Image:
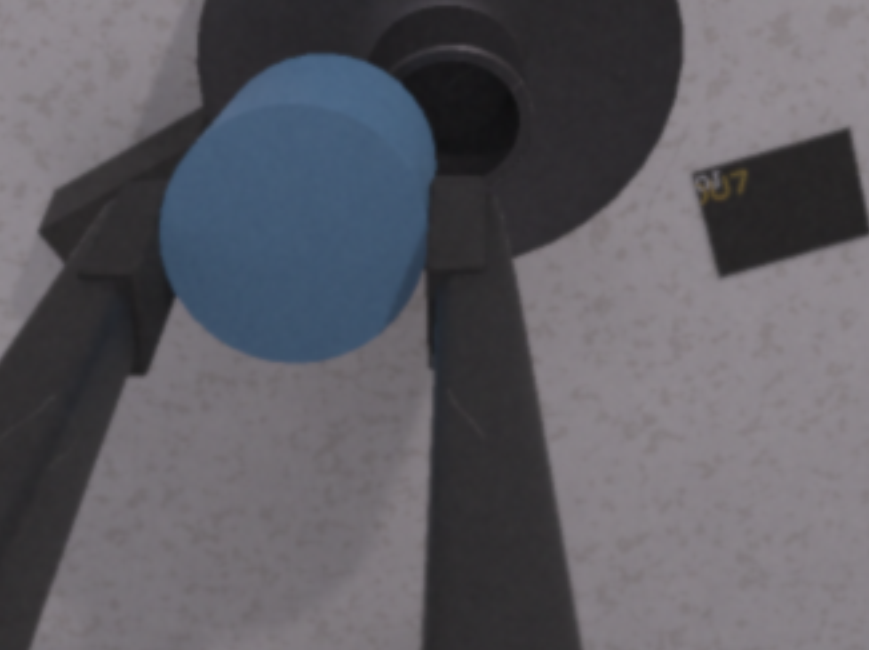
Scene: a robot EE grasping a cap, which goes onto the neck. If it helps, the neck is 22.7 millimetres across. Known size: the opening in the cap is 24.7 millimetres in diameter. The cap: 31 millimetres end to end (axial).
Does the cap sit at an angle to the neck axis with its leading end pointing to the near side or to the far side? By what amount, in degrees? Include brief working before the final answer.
Leading end at (324, 162)
30 mm back along its center line: (295, 231)
If it were straight, that would be at (316, 298)
The difference has a component of 61.8 px to the near side
At about 7.94 px/mm, that's 61.8 / 7.94 = 7.8 mm
Its tail end leans asin(7.8 / 30) = 15° that way, so its leading end points to the far side
Final answer: Far side, 15°
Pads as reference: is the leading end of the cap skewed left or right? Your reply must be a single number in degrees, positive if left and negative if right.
0
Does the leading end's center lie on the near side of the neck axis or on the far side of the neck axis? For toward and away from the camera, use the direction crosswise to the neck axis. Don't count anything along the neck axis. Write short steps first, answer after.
Leading end at (324, 162), neck at (450, 123)
Gap along the axis ≈ 7.2 mm
Pushed straight on, it lands at (326, 136)
Its miss has a component of 8.0 px to the far side
Scale that way ≈ 6.66 px/mm
Offset = 8.0 / 6.66 = 1.2 mm
Final answer: Far side
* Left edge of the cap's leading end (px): (214, 165)
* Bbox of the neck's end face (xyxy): [369, 50, 531, 194]
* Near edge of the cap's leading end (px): (323, 53)
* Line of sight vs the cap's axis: 15°
